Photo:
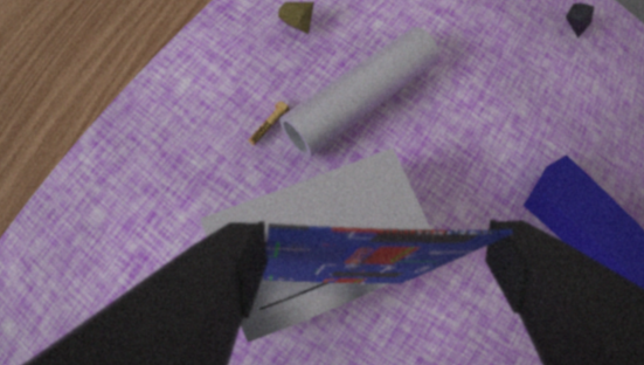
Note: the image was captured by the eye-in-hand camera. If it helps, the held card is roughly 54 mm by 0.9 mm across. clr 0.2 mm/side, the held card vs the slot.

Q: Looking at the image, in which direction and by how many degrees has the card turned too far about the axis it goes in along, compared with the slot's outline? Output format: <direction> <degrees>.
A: clockwise 24
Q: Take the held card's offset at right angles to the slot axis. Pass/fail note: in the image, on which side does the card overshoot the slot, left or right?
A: Right
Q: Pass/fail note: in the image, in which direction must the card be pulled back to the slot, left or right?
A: Left
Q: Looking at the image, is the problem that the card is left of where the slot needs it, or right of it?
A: It's right of it.
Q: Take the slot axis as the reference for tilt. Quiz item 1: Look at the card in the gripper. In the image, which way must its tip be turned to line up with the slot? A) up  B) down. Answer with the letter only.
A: A
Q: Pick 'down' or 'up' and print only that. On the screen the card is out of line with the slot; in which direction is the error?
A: up
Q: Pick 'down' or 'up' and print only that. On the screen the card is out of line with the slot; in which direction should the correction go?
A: down
